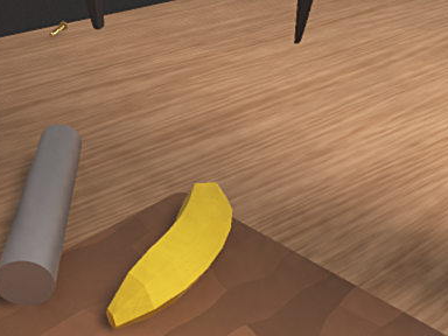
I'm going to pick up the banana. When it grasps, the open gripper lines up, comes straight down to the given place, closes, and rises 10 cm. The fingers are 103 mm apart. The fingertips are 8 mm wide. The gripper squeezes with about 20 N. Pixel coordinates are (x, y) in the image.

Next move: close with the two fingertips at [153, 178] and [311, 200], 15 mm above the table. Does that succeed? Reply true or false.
false
